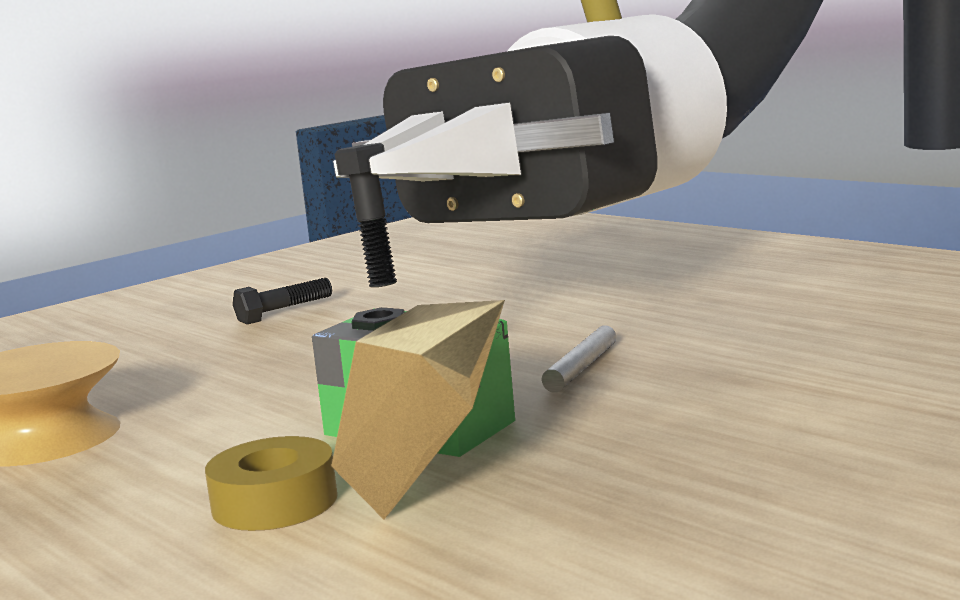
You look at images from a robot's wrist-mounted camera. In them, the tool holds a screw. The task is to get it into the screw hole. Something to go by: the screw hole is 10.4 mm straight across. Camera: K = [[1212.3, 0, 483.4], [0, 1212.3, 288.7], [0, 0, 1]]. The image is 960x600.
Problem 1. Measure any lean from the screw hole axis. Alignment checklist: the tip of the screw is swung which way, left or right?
right
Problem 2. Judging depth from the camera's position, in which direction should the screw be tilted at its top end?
Toward the camera's position
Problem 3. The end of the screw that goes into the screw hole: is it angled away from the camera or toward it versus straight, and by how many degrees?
Toward the camera, 4.2°
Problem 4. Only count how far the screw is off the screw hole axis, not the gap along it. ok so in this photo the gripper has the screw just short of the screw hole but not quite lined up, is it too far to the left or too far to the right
too far to the right
